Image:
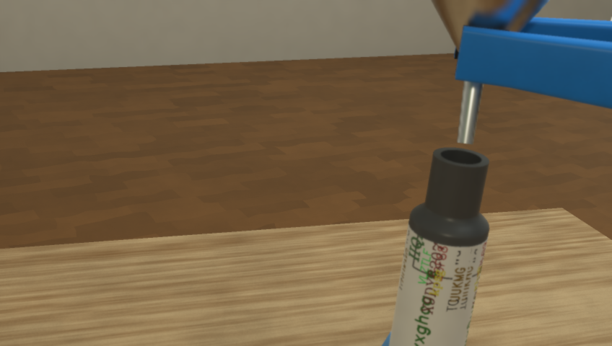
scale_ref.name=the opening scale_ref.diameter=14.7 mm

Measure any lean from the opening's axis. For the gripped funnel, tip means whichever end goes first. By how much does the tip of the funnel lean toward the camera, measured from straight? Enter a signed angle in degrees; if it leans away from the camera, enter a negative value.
18°

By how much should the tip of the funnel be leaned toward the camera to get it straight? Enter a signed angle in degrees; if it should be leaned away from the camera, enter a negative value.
-18°

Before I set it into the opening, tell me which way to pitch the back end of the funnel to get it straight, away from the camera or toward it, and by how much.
Toward the camera by 18°

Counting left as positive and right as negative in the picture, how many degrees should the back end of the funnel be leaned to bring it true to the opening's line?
-2°

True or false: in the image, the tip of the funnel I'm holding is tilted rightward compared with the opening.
True

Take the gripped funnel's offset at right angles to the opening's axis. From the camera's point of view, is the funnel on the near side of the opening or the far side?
The near side.

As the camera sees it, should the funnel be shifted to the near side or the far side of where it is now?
the far side
